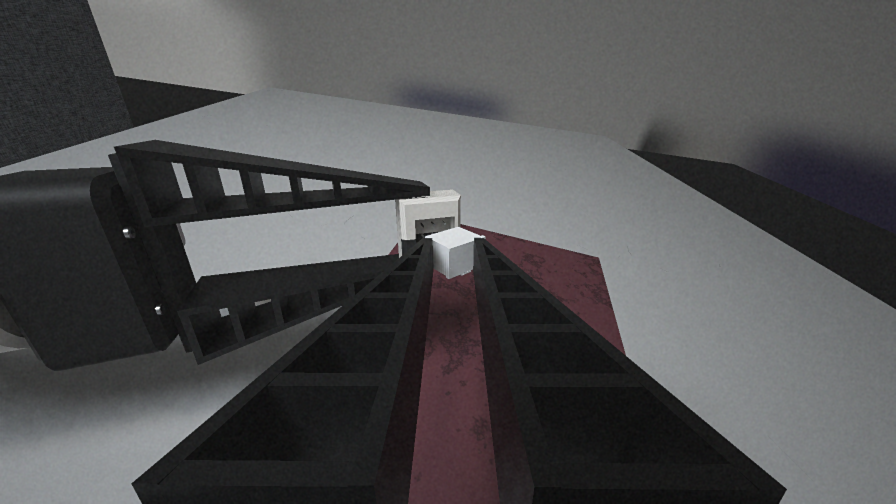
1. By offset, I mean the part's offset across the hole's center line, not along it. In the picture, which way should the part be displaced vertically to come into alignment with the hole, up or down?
Up
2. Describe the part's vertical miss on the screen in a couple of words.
Too far down
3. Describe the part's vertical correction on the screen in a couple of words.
Move it up
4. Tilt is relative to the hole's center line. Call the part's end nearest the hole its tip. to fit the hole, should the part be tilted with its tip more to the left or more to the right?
right
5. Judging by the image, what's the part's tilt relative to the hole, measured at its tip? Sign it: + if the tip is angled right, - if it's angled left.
-23°
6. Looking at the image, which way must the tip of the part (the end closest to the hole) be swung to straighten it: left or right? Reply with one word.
right
